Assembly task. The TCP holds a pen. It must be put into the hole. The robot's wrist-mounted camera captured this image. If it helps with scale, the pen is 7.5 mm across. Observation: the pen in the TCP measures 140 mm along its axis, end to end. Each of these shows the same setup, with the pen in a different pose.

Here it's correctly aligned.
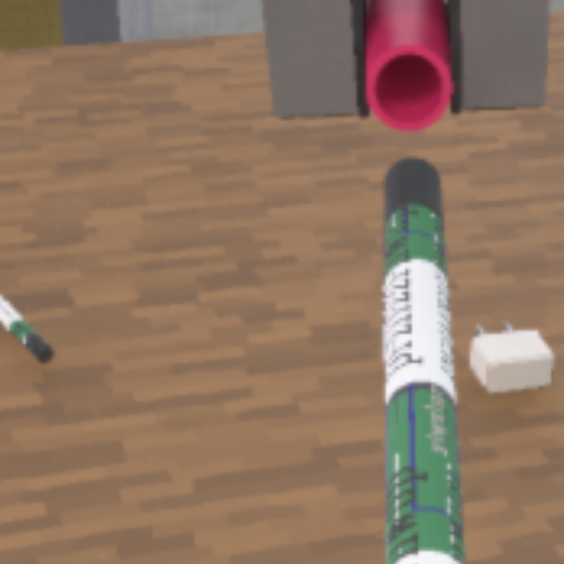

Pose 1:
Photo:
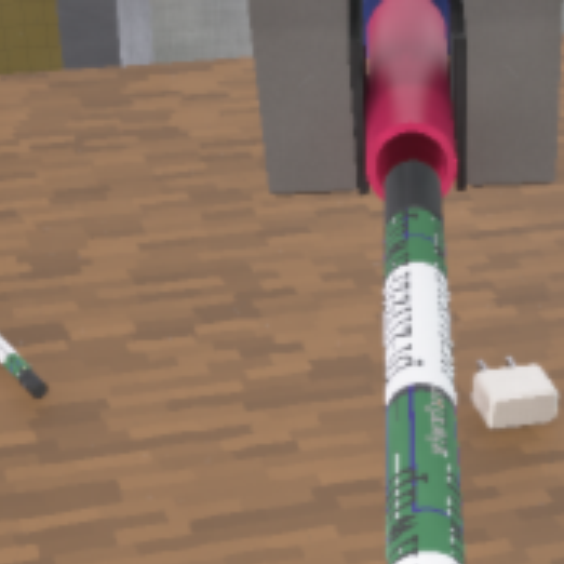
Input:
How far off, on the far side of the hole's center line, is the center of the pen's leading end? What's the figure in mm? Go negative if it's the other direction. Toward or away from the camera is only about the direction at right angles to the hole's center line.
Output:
-1.9

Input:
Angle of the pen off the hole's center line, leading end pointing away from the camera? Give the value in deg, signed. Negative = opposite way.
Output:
0
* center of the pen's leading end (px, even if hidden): (412, 185)

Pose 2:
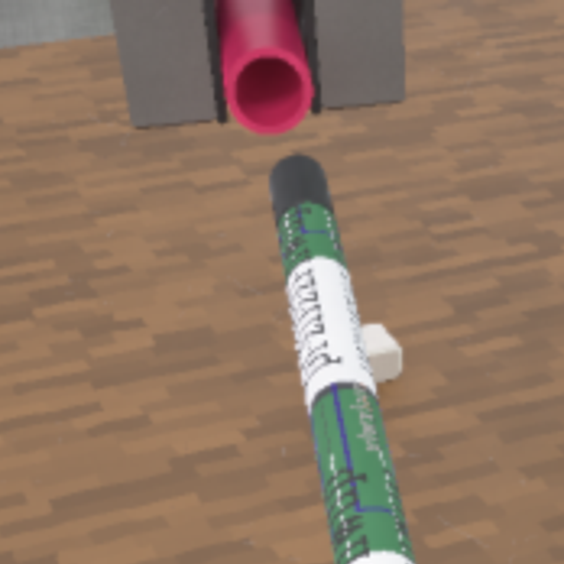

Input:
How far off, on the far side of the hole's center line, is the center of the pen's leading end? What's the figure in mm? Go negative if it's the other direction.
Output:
0.0

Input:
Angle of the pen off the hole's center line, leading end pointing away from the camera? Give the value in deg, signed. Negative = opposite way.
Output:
0
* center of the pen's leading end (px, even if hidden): (297, 179)
